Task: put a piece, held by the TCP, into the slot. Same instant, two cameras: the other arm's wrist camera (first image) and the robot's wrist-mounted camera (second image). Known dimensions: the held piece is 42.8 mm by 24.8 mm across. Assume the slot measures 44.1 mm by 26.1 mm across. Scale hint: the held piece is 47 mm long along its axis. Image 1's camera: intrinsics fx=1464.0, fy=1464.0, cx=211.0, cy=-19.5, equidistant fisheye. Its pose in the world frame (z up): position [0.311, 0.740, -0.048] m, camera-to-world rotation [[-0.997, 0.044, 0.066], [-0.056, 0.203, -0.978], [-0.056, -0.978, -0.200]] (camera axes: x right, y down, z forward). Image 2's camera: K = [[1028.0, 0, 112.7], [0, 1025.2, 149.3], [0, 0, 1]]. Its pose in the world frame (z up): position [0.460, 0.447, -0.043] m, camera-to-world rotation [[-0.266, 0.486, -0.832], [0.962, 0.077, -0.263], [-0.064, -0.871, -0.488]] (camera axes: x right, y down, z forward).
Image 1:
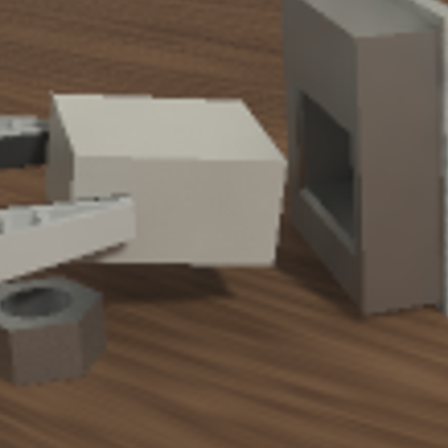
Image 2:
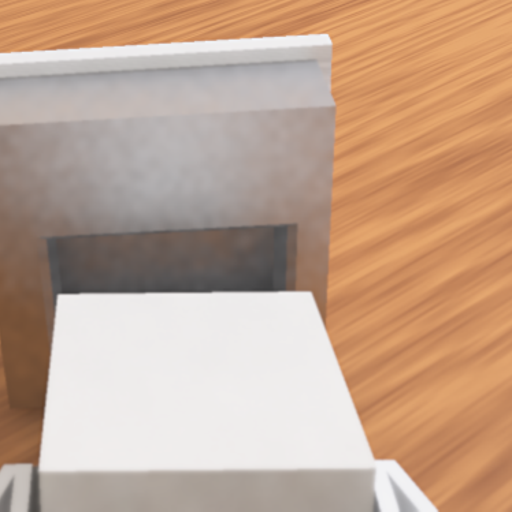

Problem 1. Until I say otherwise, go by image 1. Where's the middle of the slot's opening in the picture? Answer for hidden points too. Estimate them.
(323, 165)
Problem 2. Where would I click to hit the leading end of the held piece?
(256, 179)
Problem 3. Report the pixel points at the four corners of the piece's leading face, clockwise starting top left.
(241, 101), (287, 161), (273, 264), (230, 194)
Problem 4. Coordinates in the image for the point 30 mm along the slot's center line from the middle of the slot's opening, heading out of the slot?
(200, 181)
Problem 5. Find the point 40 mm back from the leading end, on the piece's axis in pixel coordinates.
(88, 174)
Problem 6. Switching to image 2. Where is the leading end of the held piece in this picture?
(183, 356)
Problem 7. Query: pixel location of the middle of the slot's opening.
(169, 295)
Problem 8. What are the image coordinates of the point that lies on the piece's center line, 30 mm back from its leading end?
(196, 466)
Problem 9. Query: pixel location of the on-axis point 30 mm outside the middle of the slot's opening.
(178, 408)
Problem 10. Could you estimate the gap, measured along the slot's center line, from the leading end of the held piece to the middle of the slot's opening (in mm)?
16.8 mm
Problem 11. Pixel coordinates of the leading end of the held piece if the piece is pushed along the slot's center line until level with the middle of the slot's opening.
(178, 297)
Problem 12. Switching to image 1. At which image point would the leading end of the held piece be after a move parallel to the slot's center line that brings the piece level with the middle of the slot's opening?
(325, 170)
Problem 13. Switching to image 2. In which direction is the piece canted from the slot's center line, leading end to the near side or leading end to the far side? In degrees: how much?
far side, 9°
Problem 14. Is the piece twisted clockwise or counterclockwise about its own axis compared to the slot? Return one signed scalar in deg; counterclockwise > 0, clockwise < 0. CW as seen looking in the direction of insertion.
-3
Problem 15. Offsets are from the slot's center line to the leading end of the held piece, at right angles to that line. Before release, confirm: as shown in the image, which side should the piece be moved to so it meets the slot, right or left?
Left
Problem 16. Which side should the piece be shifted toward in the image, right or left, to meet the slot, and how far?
Left, 1.6 mm
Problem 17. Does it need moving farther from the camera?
No.
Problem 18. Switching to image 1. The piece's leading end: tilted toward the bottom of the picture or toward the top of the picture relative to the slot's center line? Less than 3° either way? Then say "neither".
down
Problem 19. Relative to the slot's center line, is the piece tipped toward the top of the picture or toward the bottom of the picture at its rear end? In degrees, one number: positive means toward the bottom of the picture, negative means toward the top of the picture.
-8
